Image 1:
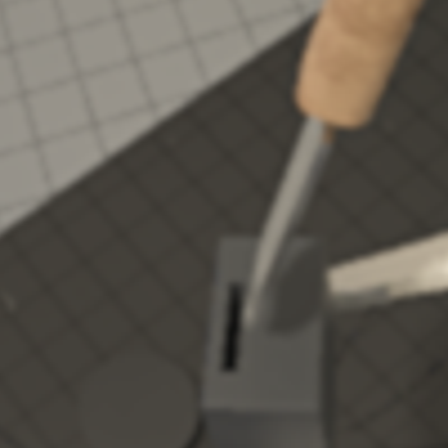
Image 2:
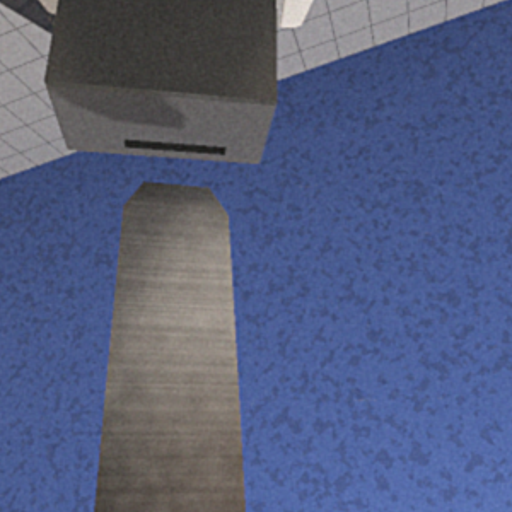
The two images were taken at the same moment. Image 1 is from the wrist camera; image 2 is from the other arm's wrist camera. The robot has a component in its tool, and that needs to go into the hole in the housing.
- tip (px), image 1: x=251, y=300
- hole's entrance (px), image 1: x=233, y=326
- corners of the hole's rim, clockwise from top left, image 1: x=229, y=283, x=245, y=283, x=237, y=371, x=220, y=371
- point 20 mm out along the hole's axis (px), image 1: x=221, y=277
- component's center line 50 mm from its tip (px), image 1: x=303, y=168
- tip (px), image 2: x=176, y=185
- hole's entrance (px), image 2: x=175, y=147
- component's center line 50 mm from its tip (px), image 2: x=173, y=408
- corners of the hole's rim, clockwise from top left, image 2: x=123, y=139, x=226, y=147, x=225, y=155, x=124, y=147
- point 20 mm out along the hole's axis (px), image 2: x=170, y=226
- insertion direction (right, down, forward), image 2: [0.01, -0.93, 0.36]
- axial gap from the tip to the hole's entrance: 0.0128 m
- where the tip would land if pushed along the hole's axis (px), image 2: x=180, y=134
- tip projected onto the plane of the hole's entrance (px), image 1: x=257, y=330
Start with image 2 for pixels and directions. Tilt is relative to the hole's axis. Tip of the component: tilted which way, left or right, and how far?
2° to the left
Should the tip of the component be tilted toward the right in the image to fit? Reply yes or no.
yes
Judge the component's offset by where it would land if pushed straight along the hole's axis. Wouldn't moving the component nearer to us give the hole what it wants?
No
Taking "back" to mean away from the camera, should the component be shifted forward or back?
back
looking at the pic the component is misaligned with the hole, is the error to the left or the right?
to the right
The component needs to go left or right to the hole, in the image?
Left
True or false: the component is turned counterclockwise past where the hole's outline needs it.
False
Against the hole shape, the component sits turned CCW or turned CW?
CW
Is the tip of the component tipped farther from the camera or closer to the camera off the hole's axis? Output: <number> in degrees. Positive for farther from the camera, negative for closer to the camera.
18
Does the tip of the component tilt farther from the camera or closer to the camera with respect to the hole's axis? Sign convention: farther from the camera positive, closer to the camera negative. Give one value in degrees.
18
